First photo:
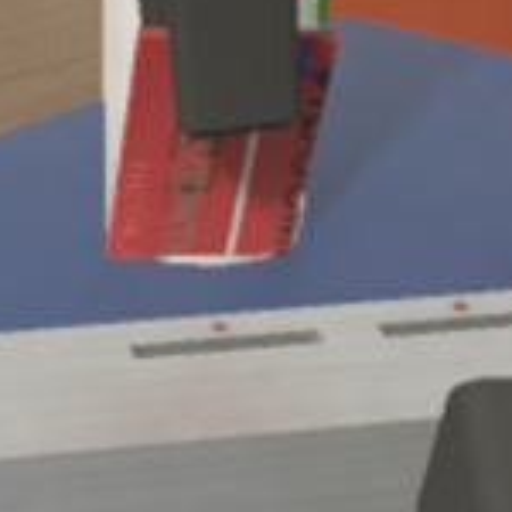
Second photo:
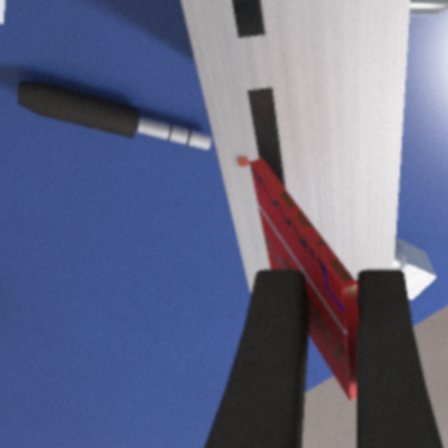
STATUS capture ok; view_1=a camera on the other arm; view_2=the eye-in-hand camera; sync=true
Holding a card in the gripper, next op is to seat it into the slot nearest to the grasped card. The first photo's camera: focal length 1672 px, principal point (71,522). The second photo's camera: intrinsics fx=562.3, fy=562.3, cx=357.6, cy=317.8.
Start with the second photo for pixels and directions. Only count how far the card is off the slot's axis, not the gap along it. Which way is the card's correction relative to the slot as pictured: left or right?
Right

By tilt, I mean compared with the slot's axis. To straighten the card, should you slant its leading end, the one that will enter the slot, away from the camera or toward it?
toward

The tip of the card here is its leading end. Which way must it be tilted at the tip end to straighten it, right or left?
right

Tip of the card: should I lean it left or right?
Right.

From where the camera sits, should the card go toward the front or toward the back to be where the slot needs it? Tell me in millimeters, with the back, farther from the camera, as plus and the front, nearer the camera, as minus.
-4 mm
